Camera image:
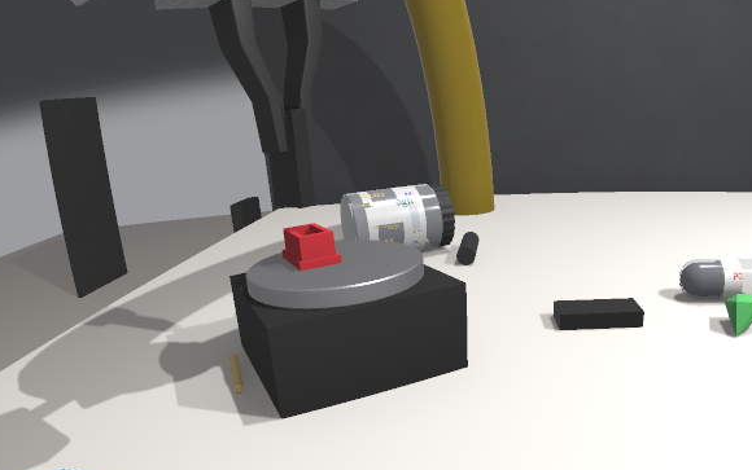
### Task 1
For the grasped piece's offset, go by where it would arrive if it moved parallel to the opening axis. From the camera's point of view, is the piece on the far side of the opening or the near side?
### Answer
The far side

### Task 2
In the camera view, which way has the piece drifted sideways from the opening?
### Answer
To the left

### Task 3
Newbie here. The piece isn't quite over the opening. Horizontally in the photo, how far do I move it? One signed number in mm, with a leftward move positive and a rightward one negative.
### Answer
-4.9 mm
